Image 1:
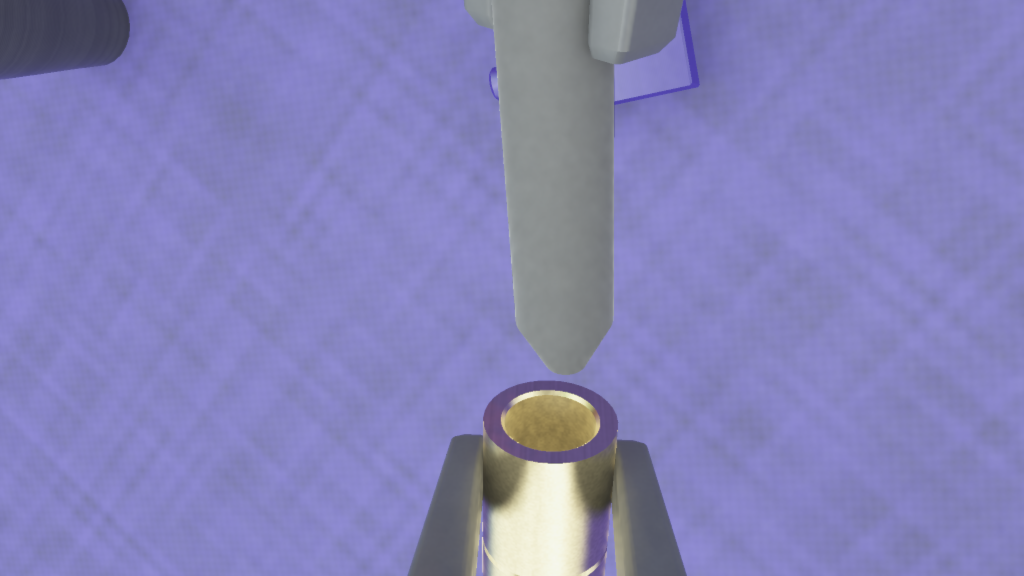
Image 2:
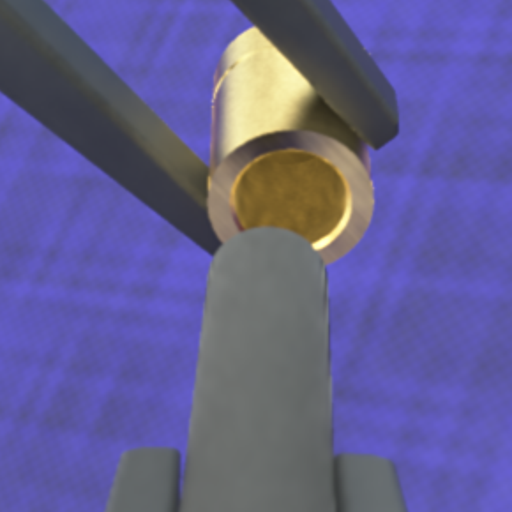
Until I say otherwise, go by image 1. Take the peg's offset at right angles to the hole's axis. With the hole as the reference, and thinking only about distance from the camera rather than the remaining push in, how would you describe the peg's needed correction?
Further from the camera
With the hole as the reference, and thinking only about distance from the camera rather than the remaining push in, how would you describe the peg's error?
Closer to the camera than the target
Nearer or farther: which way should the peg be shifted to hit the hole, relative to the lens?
Farther
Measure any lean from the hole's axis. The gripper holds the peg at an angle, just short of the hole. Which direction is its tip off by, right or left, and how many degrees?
Right, 4.0 degrees
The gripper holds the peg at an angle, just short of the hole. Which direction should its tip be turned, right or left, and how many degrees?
Left, 4.0 degrees
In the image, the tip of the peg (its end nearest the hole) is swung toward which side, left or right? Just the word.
right
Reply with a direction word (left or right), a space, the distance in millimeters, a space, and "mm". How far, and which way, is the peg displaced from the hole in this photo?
right 1.7 mm
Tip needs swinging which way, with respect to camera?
Toward the camera.
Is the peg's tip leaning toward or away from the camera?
It's leaning away from the camera.
